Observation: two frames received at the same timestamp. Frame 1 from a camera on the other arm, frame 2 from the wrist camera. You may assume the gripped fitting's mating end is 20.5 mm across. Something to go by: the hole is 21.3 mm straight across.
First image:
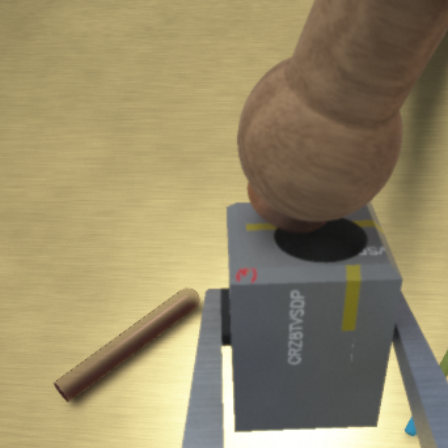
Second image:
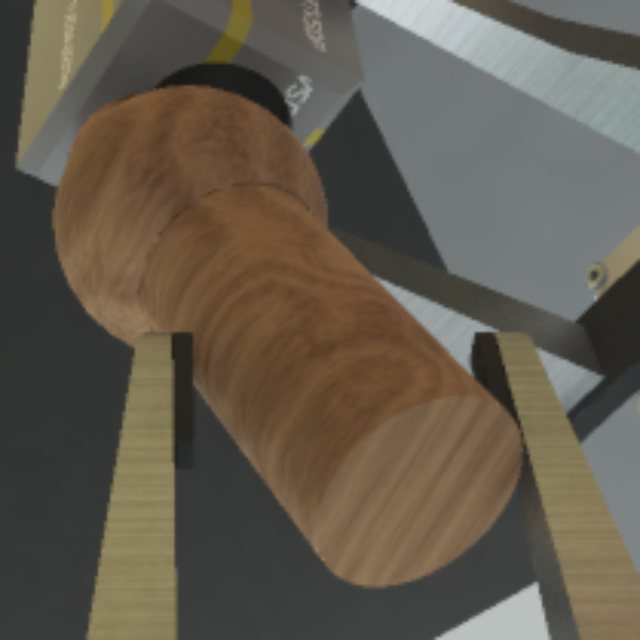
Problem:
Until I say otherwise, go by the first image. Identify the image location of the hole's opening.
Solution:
[320, 236]
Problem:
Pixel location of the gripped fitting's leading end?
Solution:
[287, 201]
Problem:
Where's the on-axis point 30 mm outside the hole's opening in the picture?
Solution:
[330, 106]
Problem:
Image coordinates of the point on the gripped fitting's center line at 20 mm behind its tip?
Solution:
[320, 134]
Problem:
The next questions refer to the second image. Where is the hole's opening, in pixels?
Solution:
[214, 129]
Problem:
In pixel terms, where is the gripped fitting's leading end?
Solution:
[136, 159]
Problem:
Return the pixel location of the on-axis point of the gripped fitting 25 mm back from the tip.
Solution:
[211, 247]
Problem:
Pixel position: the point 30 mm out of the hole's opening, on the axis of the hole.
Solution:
[222, 267]
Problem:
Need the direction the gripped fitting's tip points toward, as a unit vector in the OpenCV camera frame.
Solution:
[-0.42, -0.54, 0.73]
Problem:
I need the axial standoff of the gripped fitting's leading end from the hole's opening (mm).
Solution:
5
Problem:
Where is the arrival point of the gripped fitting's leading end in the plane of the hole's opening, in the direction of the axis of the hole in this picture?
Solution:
[136, 139]
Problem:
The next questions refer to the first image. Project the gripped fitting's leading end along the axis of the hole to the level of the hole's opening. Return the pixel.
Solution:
[287, 219]
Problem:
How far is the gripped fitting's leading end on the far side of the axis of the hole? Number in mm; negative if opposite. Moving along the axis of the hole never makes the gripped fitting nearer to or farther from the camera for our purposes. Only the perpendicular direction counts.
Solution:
7
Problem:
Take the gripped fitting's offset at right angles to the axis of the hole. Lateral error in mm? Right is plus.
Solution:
-8 mm
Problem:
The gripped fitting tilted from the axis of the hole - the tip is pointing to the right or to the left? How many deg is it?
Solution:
19° left
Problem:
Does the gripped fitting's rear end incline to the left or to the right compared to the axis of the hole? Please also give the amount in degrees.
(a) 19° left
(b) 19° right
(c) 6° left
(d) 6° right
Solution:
b
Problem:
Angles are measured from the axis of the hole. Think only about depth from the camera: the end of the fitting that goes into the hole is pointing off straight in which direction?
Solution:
Away from the camera
